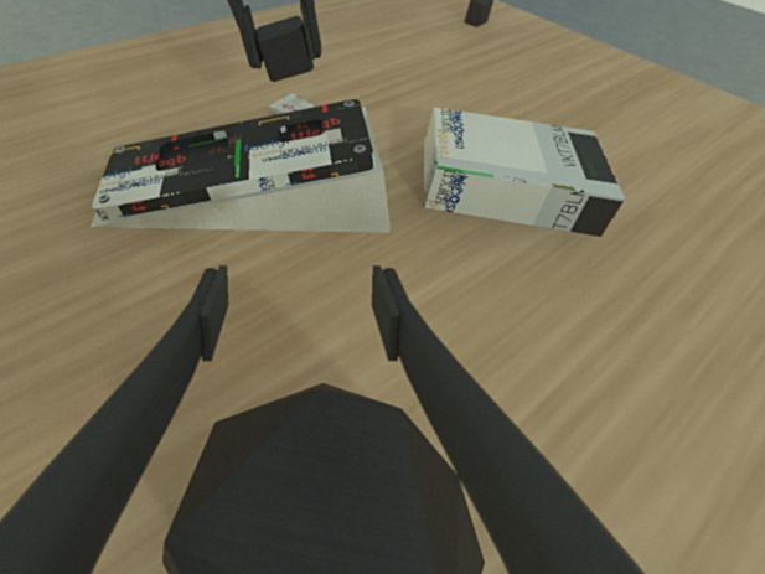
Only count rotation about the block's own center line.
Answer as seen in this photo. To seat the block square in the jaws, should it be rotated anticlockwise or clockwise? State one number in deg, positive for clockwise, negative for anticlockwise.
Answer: 9
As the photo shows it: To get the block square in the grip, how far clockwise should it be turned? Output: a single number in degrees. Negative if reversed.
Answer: 9
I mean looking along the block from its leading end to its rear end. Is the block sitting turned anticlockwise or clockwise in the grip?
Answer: clockwise
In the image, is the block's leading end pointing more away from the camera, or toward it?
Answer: away
